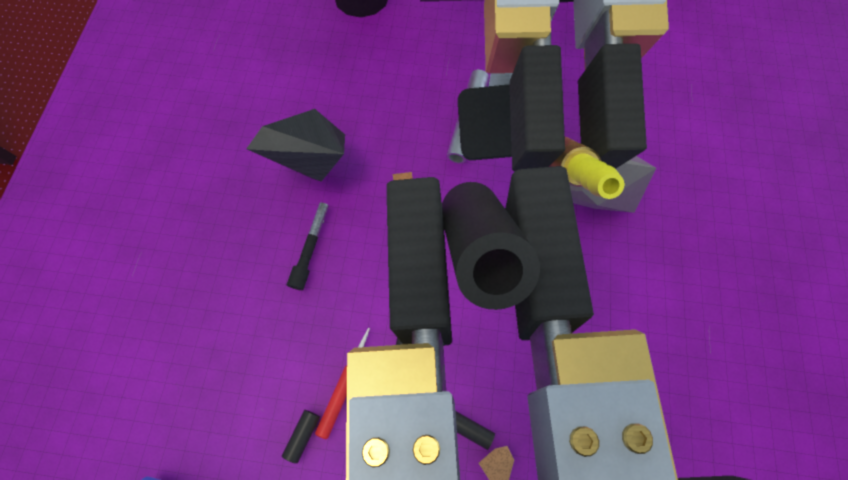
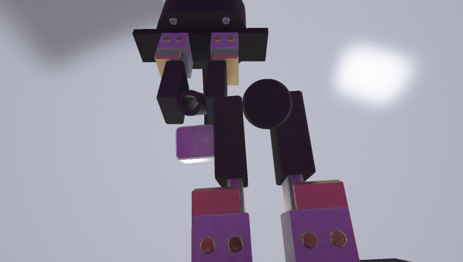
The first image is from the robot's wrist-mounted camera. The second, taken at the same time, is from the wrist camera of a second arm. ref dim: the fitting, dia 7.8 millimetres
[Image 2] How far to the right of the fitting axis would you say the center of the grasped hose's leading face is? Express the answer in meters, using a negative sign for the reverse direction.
-0.0332
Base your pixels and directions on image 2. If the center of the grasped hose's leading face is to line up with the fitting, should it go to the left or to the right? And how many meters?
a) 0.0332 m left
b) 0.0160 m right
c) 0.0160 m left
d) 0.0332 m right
d
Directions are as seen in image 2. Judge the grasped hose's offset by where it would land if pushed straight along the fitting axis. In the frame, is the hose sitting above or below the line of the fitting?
Above
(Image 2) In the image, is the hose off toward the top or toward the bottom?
Top
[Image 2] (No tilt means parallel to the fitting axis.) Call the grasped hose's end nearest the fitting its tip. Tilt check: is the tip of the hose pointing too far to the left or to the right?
left
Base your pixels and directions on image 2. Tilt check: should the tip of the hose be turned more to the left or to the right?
right
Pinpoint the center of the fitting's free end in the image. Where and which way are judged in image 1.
(611, 186)
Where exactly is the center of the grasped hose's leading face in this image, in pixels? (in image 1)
(469, 210)
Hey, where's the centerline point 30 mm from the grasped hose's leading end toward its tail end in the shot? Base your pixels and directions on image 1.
(491, 258)
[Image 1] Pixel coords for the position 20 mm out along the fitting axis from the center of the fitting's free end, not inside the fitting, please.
(649, 210)
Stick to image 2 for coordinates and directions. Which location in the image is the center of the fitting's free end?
(252, 107)
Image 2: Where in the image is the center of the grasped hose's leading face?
(189, 102)
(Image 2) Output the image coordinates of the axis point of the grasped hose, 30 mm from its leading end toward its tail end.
(201, 104)
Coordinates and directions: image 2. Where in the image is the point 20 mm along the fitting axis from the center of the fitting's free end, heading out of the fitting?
(251, 107)
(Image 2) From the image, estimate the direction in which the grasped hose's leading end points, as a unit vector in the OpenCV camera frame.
[-0.08, 0.08, -0.99]
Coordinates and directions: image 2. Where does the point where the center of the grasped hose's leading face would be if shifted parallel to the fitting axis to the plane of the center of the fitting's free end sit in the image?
(189, 102)
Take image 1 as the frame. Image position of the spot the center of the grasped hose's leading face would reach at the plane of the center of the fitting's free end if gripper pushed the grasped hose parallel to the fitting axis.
(469, 209)
